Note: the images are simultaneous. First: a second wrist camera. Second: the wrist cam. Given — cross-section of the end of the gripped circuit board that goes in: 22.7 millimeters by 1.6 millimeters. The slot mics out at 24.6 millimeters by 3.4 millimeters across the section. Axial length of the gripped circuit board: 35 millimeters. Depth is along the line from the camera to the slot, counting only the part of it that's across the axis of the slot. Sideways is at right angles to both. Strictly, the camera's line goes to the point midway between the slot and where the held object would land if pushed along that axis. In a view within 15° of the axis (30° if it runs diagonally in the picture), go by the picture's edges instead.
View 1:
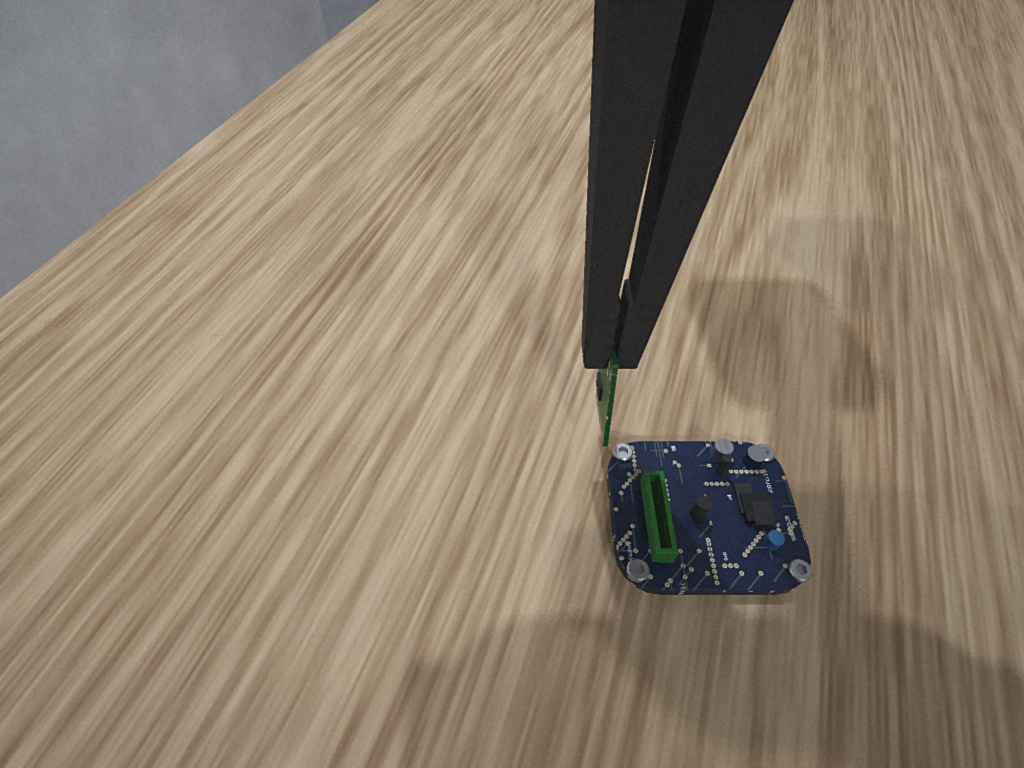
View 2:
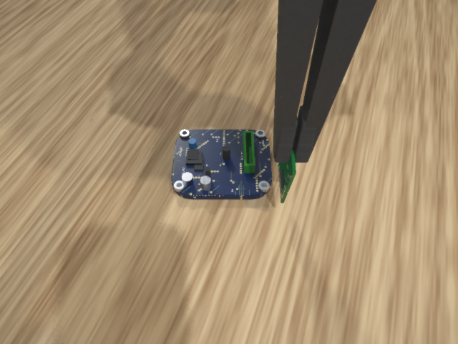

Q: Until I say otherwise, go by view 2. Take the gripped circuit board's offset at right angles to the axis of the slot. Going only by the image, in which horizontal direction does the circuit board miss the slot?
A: Rightward
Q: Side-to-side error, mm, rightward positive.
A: 20.3 mm
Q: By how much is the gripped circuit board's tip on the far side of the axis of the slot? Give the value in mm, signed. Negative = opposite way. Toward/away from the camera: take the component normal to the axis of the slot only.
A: -27.1
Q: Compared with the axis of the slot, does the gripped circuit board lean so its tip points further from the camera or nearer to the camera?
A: further
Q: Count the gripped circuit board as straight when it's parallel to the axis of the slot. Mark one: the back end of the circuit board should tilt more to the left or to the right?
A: left
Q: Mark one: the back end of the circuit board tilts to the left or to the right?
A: right
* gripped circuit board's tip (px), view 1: (601, 420)
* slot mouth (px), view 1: (660, 510)
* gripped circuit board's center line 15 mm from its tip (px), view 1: (605, 388)
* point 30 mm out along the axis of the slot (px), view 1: (683, 461)
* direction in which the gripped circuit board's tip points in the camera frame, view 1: [0.03, 0.73, 0.69]
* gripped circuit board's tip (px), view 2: (280, 183)
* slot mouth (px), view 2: (249, 147)
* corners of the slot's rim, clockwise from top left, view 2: (245, 132), (251, 132), (252, 163), (246, 163)
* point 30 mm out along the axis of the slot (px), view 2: (251, 110)
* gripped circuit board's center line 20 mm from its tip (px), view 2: (287, 166)
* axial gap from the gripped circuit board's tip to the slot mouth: 4.7 mm
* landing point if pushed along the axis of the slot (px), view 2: (279, 188)
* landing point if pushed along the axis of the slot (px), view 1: (599, 428)
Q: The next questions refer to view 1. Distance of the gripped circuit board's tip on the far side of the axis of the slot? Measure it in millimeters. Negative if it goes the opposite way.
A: 21.5
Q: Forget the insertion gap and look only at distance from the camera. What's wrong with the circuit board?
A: Too far from the camera.
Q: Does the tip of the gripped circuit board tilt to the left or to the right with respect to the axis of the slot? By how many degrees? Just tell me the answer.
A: 5° right
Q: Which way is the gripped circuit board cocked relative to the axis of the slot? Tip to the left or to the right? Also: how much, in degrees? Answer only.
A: 5° right
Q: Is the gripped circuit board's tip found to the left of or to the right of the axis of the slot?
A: left
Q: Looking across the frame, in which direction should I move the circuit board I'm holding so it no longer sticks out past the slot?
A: To the right.
